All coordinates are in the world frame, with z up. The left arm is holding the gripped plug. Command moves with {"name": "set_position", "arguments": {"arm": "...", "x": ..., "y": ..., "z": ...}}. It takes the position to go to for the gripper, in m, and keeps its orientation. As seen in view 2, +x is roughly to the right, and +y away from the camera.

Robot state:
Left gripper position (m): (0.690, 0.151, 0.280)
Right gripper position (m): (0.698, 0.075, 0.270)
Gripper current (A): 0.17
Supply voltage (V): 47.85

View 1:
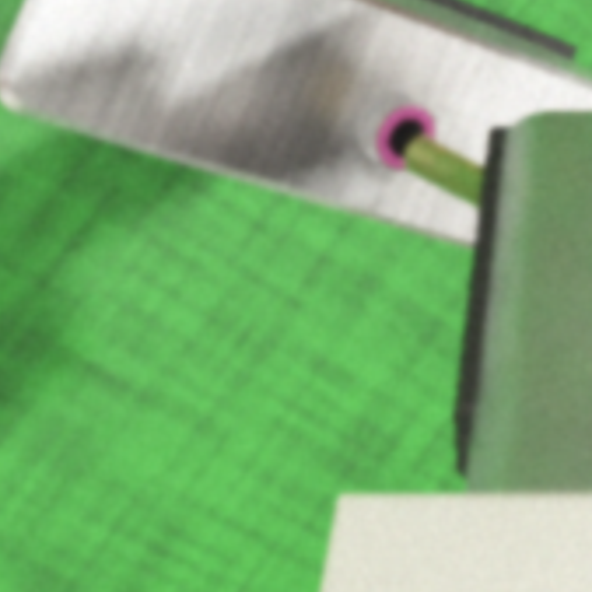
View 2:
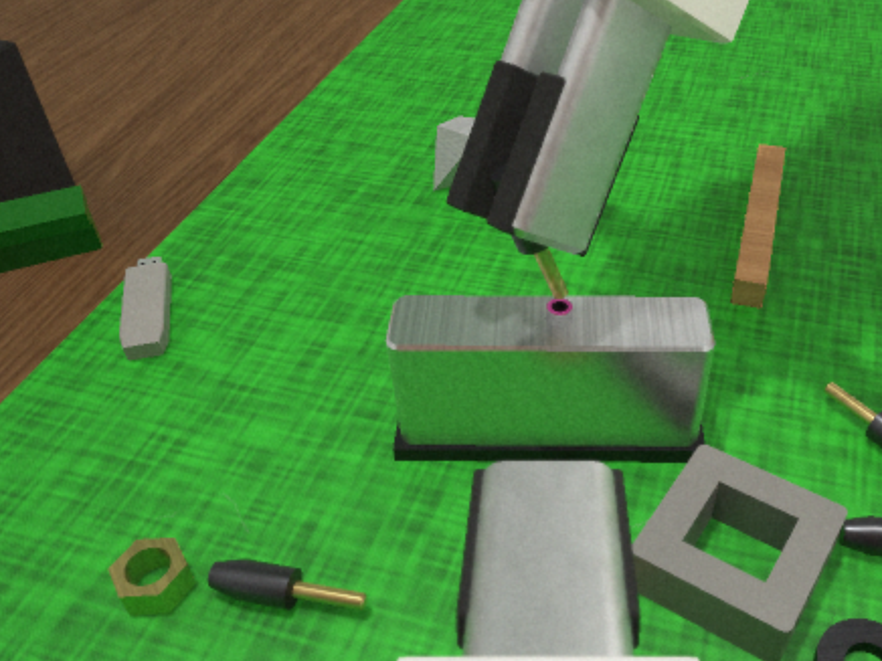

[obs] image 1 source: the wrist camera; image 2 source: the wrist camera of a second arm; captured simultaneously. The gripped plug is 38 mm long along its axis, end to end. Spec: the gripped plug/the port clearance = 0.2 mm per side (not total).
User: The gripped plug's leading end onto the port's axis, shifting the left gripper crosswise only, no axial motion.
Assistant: {"name": "set_position", "arguments": {"arm": "left", "x": 0.690, "y": 0.150, "z": 0.280}}
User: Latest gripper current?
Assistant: 0.17 A
